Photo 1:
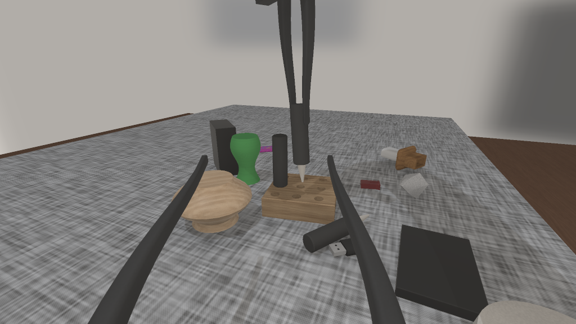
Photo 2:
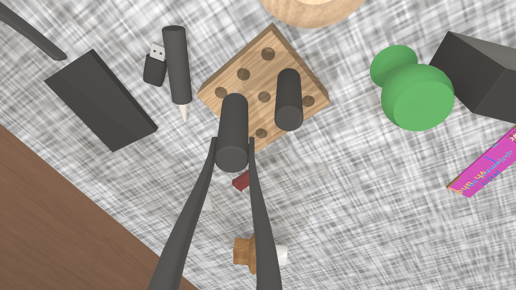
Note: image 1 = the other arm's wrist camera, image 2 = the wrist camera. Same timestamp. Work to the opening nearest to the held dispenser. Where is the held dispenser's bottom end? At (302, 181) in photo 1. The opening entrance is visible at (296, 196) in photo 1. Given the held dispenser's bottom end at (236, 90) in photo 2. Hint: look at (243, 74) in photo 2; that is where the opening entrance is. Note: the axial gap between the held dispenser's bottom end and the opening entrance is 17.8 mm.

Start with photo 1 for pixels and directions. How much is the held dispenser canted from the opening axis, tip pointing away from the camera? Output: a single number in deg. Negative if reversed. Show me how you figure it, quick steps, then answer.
If it were straight, the held dispenser would be seen about 65° from end-on
It's seen about 70° from end-on
Its tail end leans 70 - 65 = 5° further from the camera, so its tip points nearer to the camera
Answer: -5
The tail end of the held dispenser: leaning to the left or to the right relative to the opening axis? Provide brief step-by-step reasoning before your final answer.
Tip at (302, 181)
50 mm back along its center line: (300, 137)
If it were straight, that would be at (303, 138)
The difference has a component of 3.3 px to the left
At about 0.96 px/mm, that's 3.3 / 0.96 = 3.4 mm
Its tail end leans asin(3.4 / 50) = 4° that way, so its tip points to the right
Answer: left
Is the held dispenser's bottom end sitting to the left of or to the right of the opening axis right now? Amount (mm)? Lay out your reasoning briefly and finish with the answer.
Tip at (302, 181), opening at (296, 196)
Gap along the axis ≈ 17.8 mm
Pushed straight in, it lands at (302, 196)
Its miss has a component of 5.8 px to the right
Scale that way ≈ 0.88 px/mm
Offset = 5.8 / 0.88 = 6.6 mm
Answer: 6.6 mm right
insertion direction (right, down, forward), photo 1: [0.00, 0.94, 0.35]
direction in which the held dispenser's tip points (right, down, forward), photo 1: [0.07, 0.96, 0.26]
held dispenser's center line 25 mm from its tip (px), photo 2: (235, 106)
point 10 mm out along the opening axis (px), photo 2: (241, 79)
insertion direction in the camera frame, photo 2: [0.08, -0.58, 0.81]
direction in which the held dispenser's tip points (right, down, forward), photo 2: [-0.03, -0.58, 0.81]
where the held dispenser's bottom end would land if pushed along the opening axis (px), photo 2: (239, 80)
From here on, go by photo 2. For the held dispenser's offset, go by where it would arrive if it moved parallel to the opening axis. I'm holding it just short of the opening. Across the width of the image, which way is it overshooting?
To the left.
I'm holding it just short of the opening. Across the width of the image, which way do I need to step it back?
To the right.
